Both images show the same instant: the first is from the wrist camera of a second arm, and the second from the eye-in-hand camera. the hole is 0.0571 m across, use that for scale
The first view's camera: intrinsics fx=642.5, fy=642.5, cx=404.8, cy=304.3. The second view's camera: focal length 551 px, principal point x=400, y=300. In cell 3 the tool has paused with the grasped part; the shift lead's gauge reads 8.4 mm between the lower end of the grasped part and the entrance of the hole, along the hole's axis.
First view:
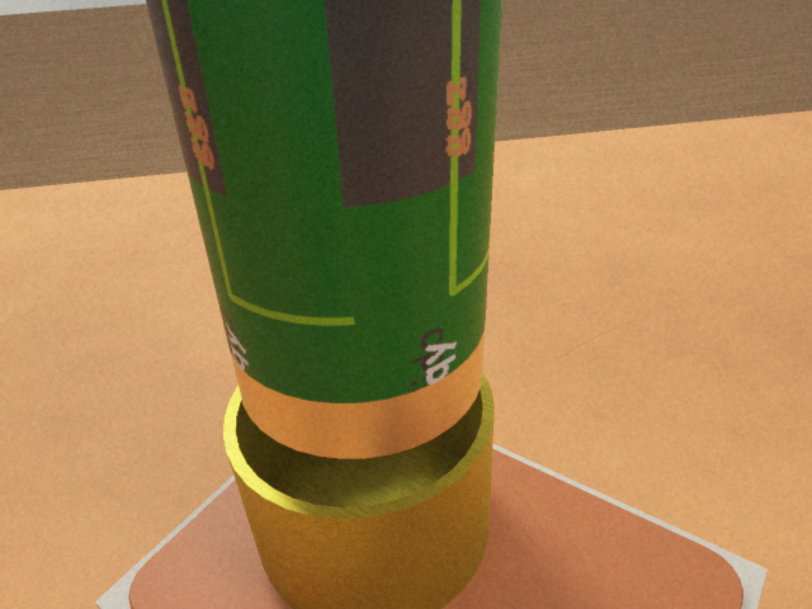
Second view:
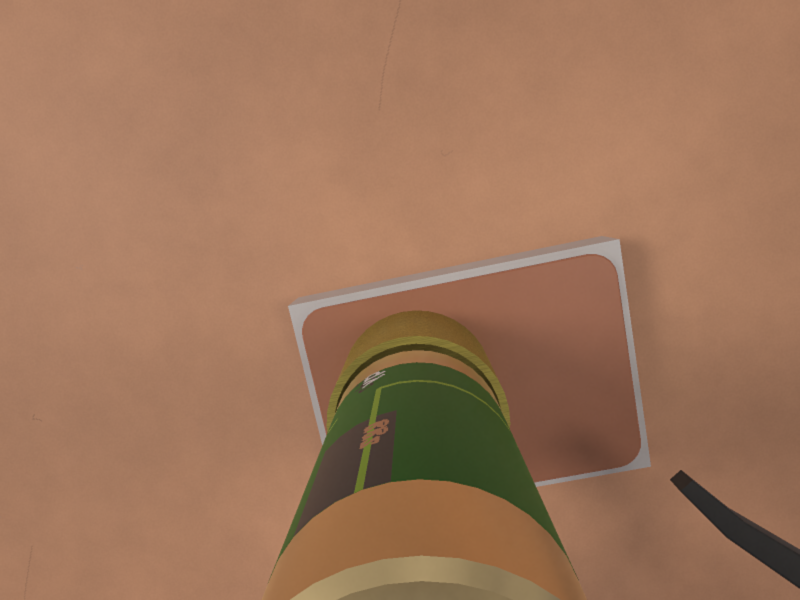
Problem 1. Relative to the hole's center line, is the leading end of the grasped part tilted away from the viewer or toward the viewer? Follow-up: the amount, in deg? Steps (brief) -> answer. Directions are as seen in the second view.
Leading end at x=418, y=430
50 mm back along its center line: x=420, y=512
If it were straight, that would be at x=420, y=517
The difference has a component of 5.2 px toward the viewer
At about 3.91 px/mm, that's 5.2 / 3.91 = 1.3 mm
Its rear end leans asin(1.3 / 50) = 1° that way, so its leading end points away from the viewer
Final answer: 1° away
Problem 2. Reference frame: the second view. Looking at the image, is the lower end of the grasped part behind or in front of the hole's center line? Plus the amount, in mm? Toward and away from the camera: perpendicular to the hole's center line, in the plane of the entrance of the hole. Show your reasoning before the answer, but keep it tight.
The second view: leading end at x=418, y=430, hole at x=418, y=425
The first view: leading end at x=362, y=373, hole at x=359, y=404
Let g be the gap along the axis, d the offset away from the second view's camera, and s the offset to the right in the second view
s ≈ 0.1 mm
In the second view it looks 1.6 mm out along the axis: 0.39 g + 0.92 d = 1.6
In the first view it looks 6.8 mm out along the axis: 0.72 g - 0.42 d - 0.56 s = 6.8
Solving: g = 8.4 mm, d = -1.8 mm
Final answer: 1.8 mm in front
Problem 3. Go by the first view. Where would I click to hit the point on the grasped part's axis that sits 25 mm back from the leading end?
x=354, y=280
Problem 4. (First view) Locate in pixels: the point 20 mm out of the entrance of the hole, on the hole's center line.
x=350, y=337
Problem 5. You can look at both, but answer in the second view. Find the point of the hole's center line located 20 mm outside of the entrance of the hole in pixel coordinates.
x=418, y=451
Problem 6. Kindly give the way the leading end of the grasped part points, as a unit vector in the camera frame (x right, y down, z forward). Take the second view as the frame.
[0.02, -0.15, 0.99]
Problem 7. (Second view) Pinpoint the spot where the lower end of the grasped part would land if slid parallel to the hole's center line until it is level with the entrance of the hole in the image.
x=418, y=420
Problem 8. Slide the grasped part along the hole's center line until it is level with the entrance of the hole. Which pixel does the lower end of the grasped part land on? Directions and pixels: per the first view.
x=365, y=399
